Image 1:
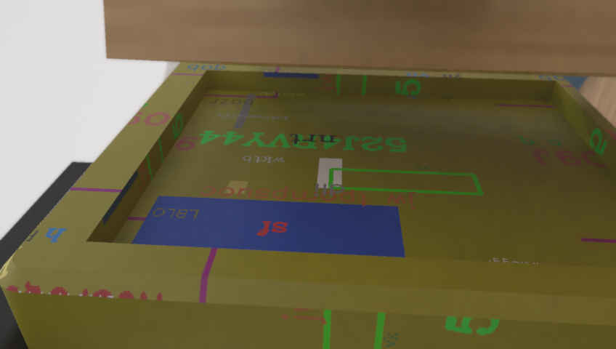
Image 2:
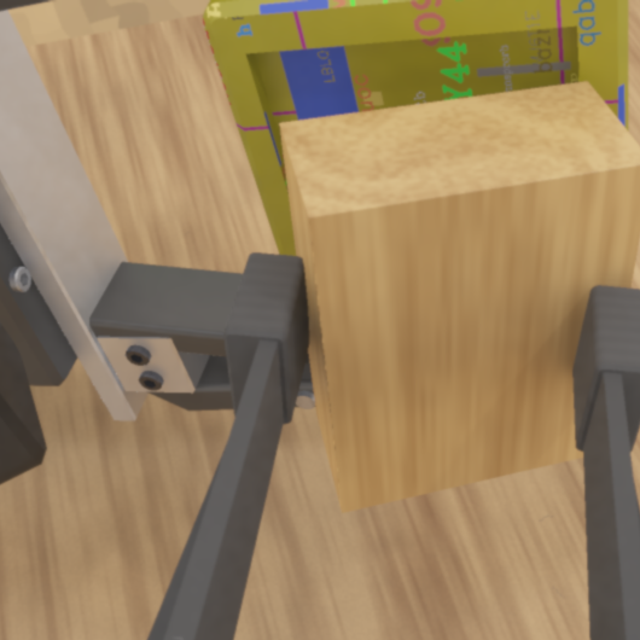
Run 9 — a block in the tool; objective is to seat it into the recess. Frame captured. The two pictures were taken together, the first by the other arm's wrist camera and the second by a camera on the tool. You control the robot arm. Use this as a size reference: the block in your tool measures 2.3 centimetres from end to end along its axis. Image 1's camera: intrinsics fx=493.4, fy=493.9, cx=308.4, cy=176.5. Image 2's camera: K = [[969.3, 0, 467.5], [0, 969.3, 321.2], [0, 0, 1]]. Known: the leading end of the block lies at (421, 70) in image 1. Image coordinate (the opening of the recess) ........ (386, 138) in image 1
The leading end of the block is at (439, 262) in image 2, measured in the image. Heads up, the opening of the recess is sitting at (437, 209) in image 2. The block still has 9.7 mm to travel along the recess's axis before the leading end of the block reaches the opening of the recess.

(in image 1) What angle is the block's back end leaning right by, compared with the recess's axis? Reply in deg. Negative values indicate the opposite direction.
-3
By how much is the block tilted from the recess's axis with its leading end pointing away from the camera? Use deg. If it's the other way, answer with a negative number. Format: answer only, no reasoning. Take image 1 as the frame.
-20
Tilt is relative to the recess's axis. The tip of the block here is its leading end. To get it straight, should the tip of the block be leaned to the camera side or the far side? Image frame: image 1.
Lean it 20° to the far side.
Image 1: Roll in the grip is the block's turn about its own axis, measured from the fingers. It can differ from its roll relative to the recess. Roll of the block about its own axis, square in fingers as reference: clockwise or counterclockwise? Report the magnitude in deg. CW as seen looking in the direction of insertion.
counterclockwise, 4 degrees
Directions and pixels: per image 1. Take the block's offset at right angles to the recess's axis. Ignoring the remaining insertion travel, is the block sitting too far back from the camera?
Yes.
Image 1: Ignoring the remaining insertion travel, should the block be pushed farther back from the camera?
No.
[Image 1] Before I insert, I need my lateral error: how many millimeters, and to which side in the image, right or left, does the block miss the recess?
3.4 mm, right
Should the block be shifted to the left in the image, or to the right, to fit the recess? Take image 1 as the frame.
It should be shifted to the left.
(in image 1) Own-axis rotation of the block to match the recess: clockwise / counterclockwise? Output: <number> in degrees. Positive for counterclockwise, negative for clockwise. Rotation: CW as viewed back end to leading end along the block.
8
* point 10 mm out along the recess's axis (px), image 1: (394, 68)
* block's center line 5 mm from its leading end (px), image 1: (424, 29)
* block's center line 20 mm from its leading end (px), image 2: (475, 342)
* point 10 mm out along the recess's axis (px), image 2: (433, 247)
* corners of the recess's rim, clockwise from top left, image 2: (245, 53), (577, 26), (589, 332), (334, 344)
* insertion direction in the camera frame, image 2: [0.05, -0.70, 0.71]
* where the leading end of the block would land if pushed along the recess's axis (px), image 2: (443, 225)
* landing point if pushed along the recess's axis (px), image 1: (412, 137)
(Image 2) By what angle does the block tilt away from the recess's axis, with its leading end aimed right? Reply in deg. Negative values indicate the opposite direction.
-19
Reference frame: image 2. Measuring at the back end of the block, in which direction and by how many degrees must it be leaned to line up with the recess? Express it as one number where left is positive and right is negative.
+19°
